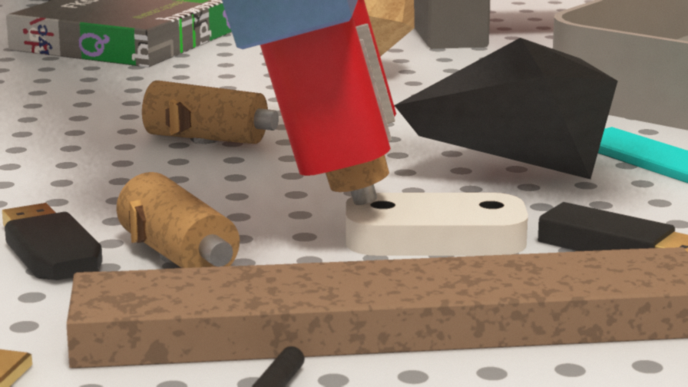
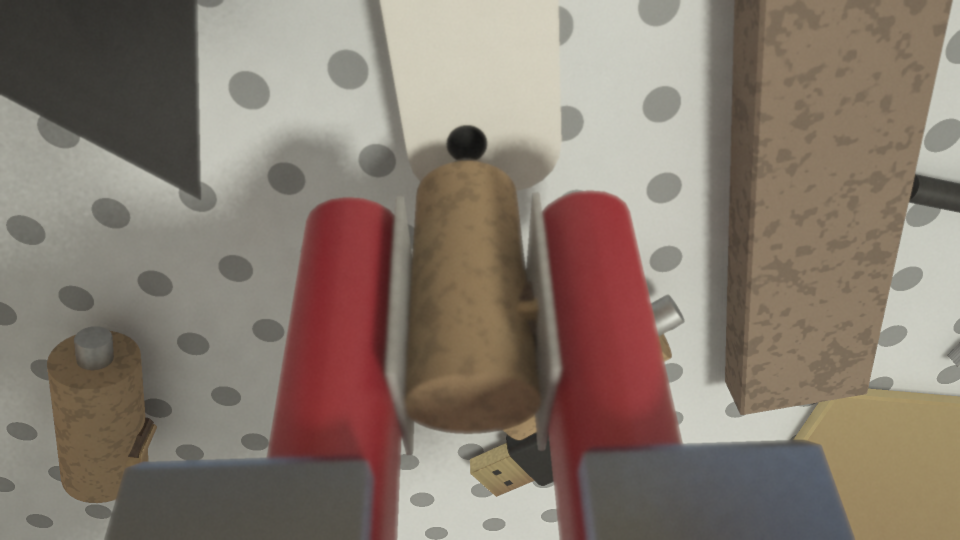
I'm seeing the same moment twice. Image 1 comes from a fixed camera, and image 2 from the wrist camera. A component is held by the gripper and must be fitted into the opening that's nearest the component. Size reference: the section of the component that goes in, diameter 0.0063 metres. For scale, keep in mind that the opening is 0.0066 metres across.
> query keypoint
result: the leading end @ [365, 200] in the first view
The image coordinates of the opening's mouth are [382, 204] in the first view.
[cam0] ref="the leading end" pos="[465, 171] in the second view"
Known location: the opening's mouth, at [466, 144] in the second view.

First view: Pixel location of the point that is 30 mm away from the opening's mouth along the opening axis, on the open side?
[383, 92]
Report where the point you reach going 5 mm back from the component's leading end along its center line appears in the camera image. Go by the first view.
[360, 182]
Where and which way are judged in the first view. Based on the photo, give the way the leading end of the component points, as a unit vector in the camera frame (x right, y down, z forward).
[0.28, 0.92, 0.28]
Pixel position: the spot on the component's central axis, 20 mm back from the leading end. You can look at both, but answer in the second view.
[468, 270]
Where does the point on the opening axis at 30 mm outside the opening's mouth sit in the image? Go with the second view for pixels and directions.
[474, 253]
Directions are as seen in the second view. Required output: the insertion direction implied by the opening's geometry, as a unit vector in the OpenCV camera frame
[-0.05, -0.60, 0.80]
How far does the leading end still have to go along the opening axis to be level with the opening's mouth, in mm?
1 mm
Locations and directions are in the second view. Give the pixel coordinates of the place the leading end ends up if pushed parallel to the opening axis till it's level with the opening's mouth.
[465, 168]
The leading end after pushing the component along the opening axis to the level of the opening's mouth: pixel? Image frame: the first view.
[365, 204]
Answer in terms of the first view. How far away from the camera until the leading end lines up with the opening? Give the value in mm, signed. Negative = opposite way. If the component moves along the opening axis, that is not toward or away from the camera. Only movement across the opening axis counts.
-1
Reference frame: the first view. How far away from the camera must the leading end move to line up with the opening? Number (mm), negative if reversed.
-1
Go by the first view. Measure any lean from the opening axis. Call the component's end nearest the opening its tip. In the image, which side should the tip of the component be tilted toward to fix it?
Left
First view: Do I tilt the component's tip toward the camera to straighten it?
No.
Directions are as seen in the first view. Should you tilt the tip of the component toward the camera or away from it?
away
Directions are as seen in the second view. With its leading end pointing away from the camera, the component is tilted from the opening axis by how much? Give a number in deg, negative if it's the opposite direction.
-16
